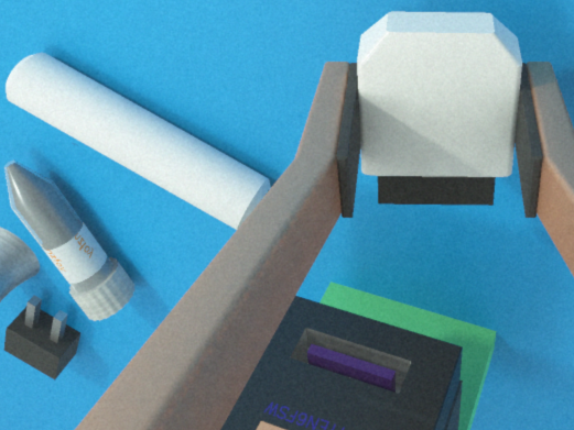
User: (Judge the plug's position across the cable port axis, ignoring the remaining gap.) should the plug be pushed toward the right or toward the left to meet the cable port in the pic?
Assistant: toward the left
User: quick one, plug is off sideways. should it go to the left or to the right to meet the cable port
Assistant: to the left
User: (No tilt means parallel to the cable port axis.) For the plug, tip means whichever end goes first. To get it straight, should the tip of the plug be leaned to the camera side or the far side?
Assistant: Lean it 3° to the far side.
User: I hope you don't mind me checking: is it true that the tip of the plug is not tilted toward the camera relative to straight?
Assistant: No
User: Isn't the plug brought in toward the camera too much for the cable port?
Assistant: No
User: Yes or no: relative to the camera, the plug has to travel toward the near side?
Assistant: Yes
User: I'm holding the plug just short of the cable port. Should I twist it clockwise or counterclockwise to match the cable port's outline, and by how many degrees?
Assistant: Clockwise, 18 degrees.
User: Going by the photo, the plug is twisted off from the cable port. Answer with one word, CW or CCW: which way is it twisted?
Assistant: CCW
